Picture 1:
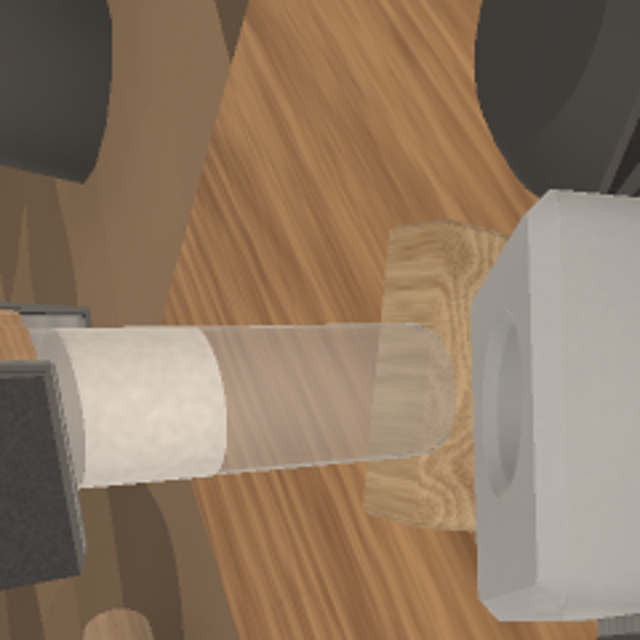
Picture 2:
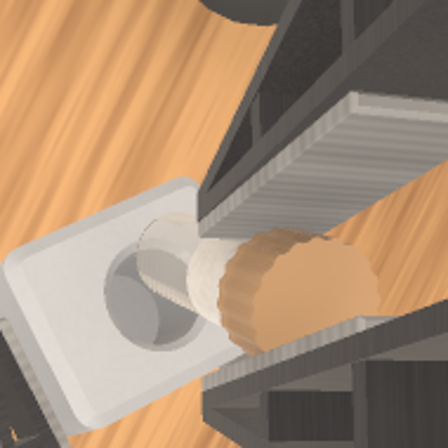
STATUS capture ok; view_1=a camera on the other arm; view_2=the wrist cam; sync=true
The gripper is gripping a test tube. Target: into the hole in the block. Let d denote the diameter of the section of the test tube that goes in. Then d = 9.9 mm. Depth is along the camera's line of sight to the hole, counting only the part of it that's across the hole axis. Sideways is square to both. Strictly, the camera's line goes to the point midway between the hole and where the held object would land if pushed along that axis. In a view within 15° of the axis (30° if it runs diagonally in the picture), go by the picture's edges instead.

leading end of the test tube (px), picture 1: (426, 389)
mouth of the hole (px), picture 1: (500, 405)
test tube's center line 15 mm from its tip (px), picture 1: (236, 400)
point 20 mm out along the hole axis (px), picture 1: (221, 393)
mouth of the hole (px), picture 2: (158, 295)
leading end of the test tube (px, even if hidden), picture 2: (173, 254)
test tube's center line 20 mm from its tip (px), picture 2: (241, 280)
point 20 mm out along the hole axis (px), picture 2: (226, 256)
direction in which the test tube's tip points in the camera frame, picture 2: [-0.33, -0.32, 0.89]
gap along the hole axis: 5.0 mm
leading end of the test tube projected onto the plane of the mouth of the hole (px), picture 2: (158, 263)
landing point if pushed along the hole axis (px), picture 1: (490, 392)
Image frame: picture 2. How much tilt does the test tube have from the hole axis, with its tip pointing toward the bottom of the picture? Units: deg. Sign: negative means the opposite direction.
-18
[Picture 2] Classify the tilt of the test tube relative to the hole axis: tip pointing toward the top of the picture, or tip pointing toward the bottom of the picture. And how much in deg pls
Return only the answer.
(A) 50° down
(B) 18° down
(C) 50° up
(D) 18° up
D
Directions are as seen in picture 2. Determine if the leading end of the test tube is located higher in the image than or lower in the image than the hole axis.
higher
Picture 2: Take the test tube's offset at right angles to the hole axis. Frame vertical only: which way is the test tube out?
Toward the top
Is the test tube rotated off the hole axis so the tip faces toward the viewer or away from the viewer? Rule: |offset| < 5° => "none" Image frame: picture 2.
away
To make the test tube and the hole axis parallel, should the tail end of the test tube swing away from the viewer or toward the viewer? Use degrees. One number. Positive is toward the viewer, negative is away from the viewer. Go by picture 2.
-12
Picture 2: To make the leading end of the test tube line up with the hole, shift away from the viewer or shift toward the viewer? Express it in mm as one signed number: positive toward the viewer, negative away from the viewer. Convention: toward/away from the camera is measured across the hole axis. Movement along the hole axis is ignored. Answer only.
2.1
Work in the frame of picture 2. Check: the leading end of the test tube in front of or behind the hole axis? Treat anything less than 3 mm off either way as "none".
none
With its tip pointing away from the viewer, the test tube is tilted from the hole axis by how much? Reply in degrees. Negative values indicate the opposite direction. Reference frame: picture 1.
21
